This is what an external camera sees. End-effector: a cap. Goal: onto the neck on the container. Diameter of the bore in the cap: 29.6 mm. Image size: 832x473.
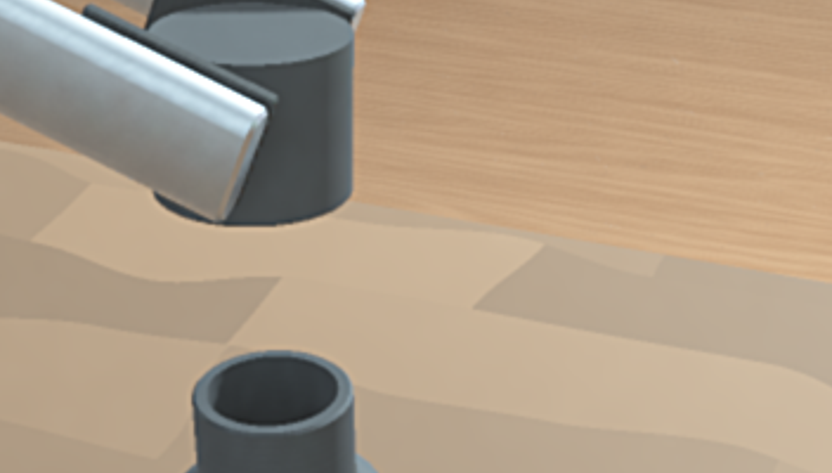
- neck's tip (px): (272, 390)
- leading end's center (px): (253, 189)
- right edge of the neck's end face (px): (350, 385)
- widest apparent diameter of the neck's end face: 156 px
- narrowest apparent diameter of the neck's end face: 83 px
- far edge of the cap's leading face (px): (250, 154)
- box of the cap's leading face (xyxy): [152, 154, 352, 228]
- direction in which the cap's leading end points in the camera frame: [-0.01, 0.93, 0.38]
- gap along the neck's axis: 39.8 mm
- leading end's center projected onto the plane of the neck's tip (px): (264, 391)
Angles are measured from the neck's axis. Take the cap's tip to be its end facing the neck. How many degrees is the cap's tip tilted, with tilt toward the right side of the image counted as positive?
-2°
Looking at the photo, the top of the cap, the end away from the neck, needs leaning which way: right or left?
left
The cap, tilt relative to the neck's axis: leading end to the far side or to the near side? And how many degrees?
5° to the near side
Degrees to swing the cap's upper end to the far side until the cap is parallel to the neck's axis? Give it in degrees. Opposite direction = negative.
-5
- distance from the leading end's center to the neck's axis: 1.4 mm
